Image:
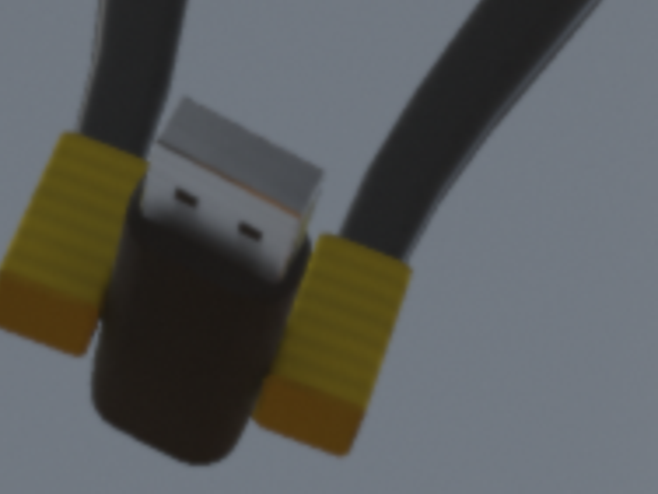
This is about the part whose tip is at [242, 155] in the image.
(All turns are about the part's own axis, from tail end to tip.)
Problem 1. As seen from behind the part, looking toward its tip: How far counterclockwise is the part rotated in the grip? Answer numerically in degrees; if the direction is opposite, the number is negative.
+7
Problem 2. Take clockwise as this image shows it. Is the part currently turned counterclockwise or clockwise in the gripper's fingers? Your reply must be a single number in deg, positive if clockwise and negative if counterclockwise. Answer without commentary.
+7
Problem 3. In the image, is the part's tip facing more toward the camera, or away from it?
Toward
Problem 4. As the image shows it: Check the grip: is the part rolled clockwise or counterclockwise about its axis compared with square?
Clockwise
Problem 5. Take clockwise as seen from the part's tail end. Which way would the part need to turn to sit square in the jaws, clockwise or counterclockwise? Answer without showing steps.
Clockwise
